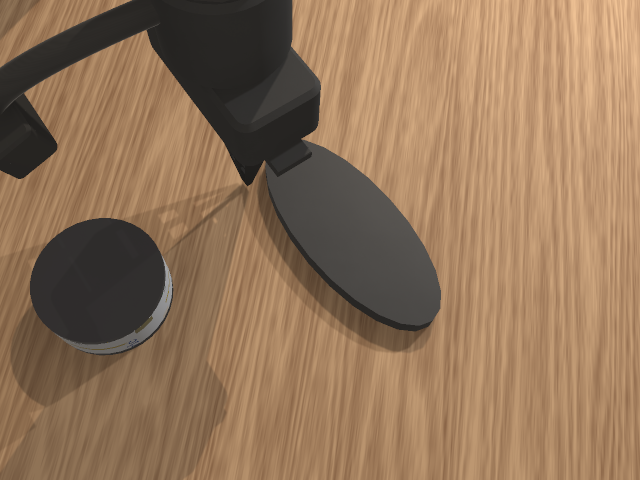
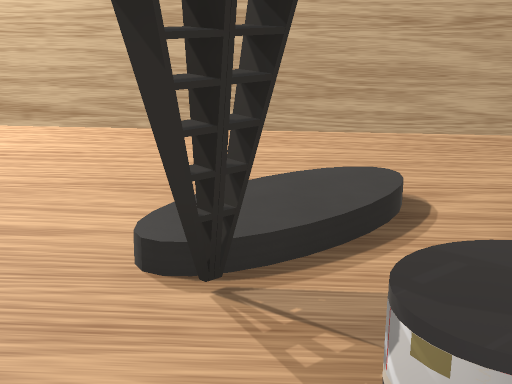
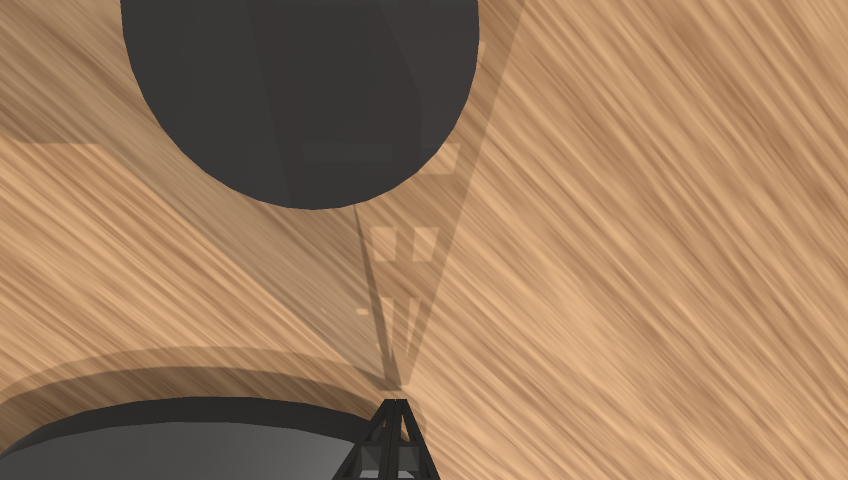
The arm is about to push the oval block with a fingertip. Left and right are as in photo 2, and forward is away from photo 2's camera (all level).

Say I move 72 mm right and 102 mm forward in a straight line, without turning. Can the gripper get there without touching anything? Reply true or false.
false
